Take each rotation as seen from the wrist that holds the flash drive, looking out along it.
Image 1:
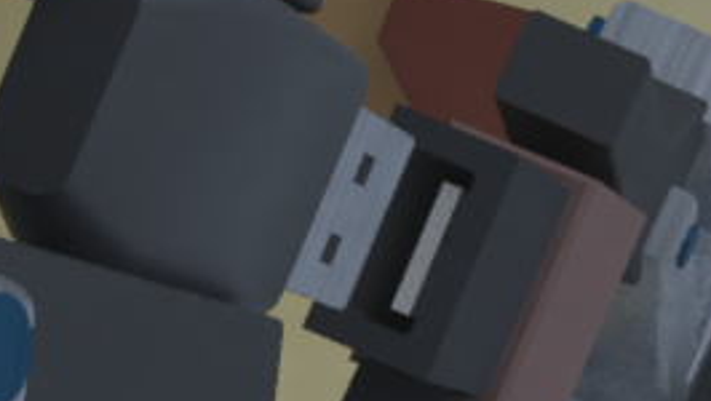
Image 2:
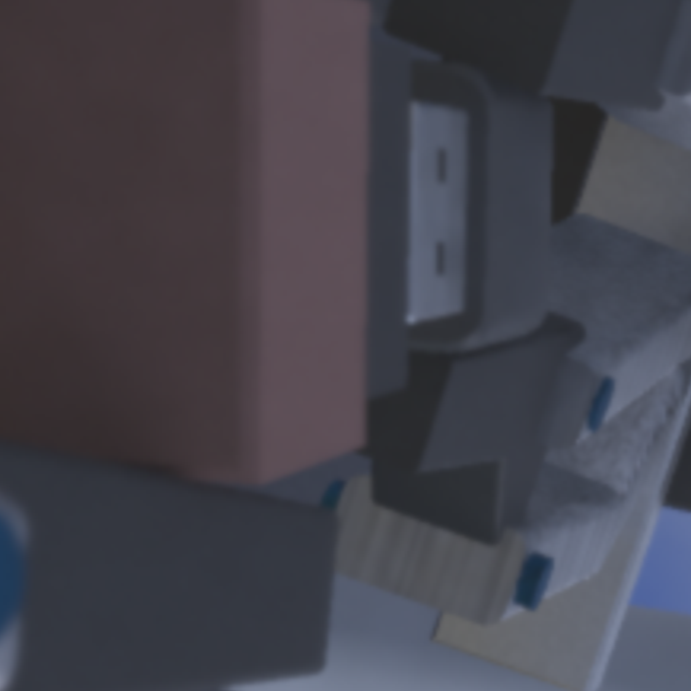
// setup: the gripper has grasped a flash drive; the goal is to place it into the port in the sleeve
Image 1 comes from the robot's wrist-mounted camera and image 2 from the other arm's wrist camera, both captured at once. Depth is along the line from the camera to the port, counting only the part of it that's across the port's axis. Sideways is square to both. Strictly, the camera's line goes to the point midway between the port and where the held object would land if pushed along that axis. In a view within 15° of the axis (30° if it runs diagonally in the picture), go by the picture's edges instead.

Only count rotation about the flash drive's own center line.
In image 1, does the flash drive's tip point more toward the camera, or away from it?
away
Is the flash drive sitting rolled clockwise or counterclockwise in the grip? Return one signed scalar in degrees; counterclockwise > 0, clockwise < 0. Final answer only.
-16
